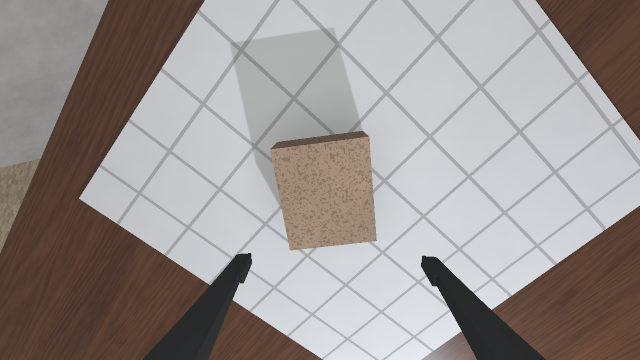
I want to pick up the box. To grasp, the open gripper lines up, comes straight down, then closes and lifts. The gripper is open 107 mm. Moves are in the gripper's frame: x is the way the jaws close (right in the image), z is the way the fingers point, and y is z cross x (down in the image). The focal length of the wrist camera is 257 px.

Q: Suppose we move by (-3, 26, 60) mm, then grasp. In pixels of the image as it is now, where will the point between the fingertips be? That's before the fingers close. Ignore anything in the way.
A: (328, 242)

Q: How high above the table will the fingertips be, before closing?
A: 18 mm

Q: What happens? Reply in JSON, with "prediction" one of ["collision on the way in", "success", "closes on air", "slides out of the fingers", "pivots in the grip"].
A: {"prediction": "slides out of the fingers"}

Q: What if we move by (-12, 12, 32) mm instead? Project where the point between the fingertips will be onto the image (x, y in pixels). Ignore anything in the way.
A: (318, 247)

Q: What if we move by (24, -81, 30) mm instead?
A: (374, 124)
